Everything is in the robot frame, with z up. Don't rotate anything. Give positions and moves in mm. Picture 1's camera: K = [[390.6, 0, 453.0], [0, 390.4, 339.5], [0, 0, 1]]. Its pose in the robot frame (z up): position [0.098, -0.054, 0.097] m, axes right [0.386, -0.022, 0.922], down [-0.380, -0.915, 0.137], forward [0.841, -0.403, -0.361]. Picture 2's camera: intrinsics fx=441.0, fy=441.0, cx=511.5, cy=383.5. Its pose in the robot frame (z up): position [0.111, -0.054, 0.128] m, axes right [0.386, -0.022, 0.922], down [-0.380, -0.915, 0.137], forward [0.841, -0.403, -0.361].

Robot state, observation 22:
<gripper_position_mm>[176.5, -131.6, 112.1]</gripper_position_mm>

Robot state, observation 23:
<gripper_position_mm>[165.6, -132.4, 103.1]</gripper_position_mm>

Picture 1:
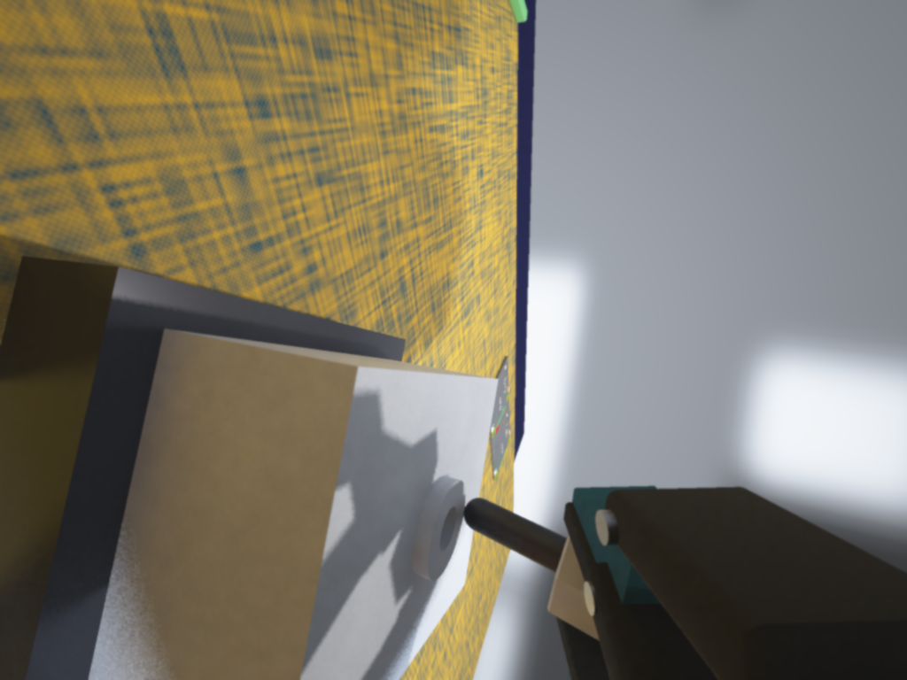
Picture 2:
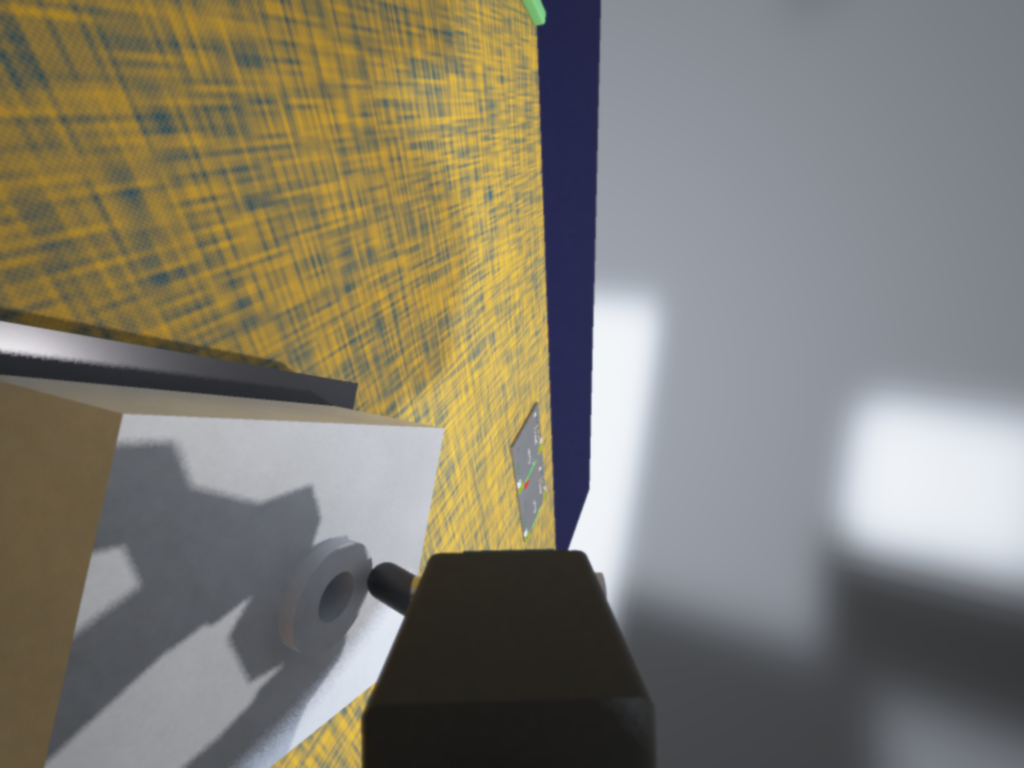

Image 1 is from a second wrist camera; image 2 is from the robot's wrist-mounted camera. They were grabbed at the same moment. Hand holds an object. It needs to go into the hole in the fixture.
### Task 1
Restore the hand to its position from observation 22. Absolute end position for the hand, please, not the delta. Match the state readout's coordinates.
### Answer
[176.5, -131.6, 112.1]
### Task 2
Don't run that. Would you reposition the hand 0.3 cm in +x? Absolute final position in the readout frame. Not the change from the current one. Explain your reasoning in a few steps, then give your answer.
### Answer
Now at [165.6, -132.4, 103.1]
Move by [3.0, 0.0, 0.0]
x: 165.6 + 3.0 = 168.6
y: -132.4 + 0.0 = -132.4
z: 103.1 + 0.0 = 103.1
Answer: [168.6, -132.4, 103.1]
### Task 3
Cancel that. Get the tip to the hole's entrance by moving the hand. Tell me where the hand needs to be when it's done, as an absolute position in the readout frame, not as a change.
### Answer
[155.9, -129.0, 102.8]
